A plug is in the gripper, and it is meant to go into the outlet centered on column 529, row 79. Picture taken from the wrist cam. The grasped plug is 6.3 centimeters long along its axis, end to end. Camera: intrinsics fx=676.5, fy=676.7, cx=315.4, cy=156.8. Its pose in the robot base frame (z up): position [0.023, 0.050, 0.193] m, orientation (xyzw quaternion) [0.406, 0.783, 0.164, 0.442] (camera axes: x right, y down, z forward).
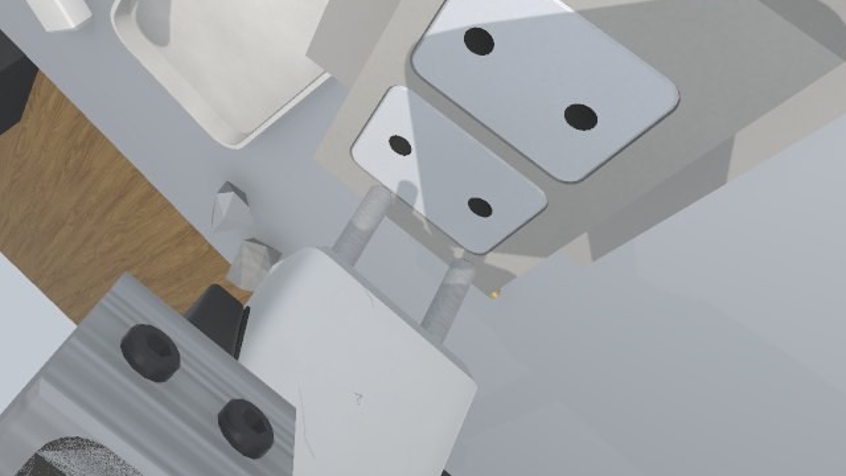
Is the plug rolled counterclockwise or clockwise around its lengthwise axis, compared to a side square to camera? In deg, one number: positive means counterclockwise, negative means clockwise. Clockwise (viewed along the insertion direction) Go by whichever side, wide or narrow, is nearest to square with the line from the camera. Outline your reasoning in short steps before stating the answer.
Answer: Across its tip, its midline runs from [373, 184] to [473, 273]
Square to the camera, that would run from [364, 195] to [487, 264]
So it's rolled about 22° clockwise
Answer: -22

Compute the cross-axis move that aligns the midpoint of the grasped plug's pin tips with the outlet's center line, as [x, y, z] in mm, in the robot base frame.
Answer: [-24.8, -2.6, 0.0]

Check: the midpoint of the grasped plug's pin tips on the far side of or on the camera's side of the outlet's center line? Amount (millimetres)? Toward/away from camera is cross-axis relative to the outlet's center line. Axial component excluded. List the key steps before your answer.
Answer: Tip at [424, 229], outlet at [529, 79]
Gap along the axis ≈ 16.5 mm
Pushed straight in, it lands at [467, 167]
Its miss has a component of 107.4 px away from the camera
Scale that way ≈ 4.31 px/mm
Offset = 107.4 / 4.31 = 24.9 mm
Answer: 24.9 mm to the far side

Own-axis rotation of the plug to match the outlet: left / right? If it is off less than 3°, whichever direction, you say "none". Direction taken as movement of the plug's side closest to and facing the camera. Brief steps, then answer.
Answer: Across its tip, its midline runs from [373, 184] to [473, 273]
Matched to the outlet, that would run from [367, 190] to [482, 268]
So it's rolled about 13° right
Answer: left

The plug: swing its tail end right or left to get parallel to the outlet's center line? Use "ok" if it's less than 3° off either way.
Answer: left

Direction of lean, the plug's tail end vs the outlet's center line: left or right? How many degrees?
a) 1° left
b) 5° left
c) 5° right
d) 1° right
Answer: c

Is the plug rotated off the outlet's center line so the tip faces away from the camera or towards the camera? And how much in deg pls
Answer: 1° towards

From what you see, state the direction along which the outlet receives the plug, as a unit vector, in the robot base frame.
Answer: [0.00, 0.00, -1.00]

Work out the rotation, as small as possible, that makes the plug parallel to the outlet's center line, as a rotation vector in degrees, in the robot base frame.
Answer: [5, 0, 0]

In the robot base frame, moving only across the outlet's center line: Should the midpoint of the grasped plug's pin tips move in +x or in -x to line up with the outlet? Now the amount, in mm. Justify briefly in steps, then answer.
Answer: Move right ≈ 0.1 mm, along [-0.11, 0.99, 0.00]
Move away from the camera ≈ -25.0 mm, along [0.99, 0.11, 0.00]
x: 0.1 × -0.11 + -25.0 × 0.99 = -24.8 mm
Answer: 24.8 mm -x

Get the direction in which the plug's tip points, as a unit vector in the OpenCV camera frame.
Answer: [0.49, -0.67, 0.56]
